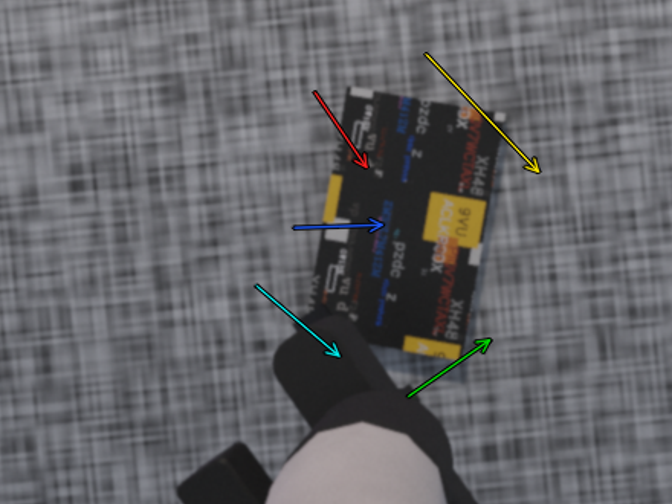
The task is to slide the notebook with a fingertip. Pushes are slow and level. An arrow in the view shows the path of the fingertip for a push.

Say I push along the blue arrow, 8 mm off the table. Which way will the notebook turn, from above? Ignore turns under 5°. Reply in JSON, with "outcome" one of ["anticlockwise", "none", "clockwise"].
{"outcome": "none"}
